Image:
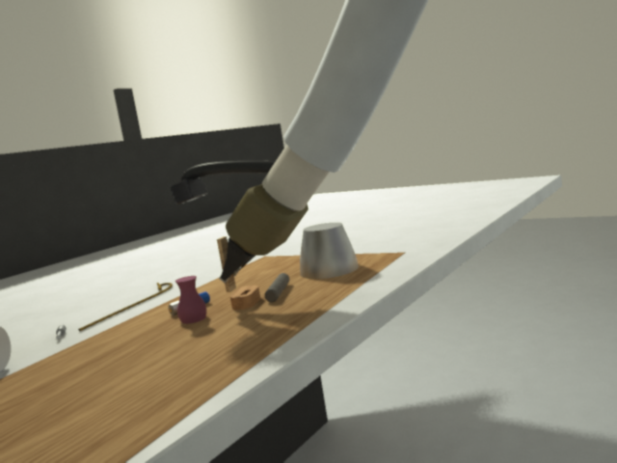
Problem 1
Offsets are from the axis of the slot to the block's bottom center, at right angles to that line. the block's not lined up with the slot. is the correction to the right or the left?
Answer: to the right
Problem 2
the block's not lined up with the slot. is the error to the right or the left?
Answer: to the left
